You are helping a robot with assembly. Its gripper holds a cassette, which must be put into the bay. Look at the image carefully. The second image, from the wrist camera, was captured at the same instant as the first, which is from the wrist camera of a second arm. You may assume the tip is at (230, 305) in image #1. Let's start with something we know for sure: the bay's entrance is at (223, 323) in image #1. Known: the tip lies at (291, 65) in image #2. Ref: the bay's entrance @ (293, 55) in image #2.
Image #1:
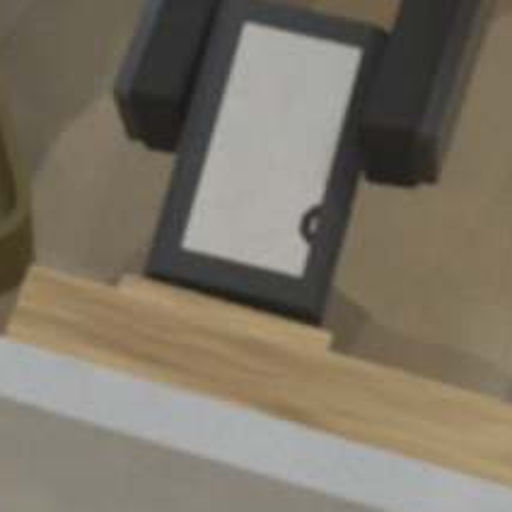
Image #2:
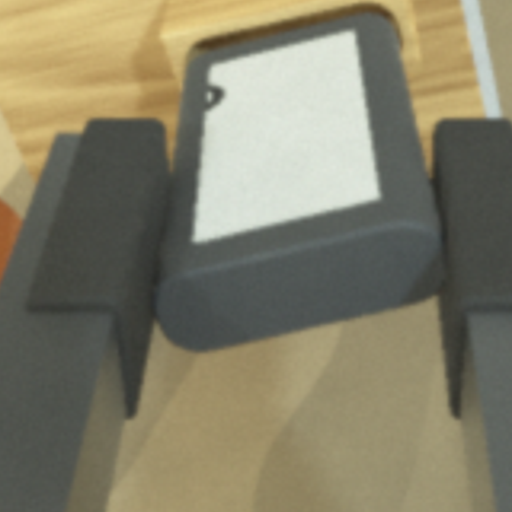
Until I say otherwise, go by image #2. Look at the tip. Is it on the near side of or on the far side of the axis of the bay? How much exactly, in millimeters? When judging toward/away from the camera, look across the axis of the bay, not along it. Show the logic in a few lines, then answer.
Image #2: tip at (291, 65), bay at (293, 55)
Image #1: tip at (230, 305), bay at (223, 323)
Let g be the gap along the axis, d the offset away from image #2's camera, and s the offset to the right in image #2
s ≈ -0.1 mm
In image #2 it looks 1.4 mm out along the axis: 0.47 g + 0.88 d = 1.4
In image #1 it looks 2.7 mm out along the axis: 0.9 g - 0.41 d - 0.15 s = 2.7
Solving: g = 3.0 mm, d = 0.0 mm
Answer: 0.0 mm
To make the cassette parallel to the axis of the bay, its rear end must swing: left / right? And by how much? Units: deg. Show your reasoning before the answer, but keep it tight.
Tip at (291, 65)
30 mm back along its center line: (296, 185)
If it were straight, that would be at (286, 194)
The difference has a component of 9.7 px right
At about 9.13 px/mm, that's 9.7 / 9.13 = 1.1 mm
Its rear end leans asin(1.1 / 30) = 2° that way, so its tip points left
Answer: left, 2°
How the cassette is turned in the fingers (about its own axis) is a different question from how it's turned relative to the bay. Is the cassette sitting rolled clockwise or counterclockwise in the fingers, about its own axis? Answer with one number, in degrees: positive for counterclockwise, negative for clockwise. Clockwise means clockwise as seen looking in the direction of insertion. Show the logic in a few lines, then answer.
Across its tip, its midline runs from (190, 91) to (394, 39)
Square in the fingers, that would run from (185, 67) to (397, 63)
So it's rolled about 14° counterclockwise
Answer: +14
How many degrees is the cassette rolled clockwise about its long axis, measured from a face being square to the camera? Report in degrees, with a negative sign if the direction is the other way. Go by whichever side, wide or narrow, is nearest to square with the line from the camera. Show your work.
Across its tip, its midline runs from (190, 91) to (394, 39)
Square to the camera, that would run from (185, 69) to (397, 61)
So it's rolled about 13° counterclockwise
Answer: -13
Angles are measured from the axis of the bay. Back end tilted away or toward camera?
toward
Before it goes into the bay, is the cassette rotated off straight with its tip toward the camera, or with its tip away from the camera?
It's rotated with its tip away from the camera.
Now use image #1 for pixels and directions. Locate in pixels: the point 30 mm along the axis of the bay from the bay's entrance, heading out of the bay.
(279, 155)
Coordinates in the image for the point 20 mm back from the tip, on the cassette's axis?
(261, 190)
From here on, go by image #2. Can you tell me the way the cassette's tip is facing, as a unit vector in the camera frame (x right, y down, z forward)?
[-0.05, -0.49, 0.87]
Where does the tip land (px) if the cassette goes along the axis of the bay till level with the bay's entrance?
(292, 55)
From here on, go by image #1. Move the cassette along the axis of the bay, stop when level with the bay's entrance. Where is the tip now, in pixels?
(224, 323)
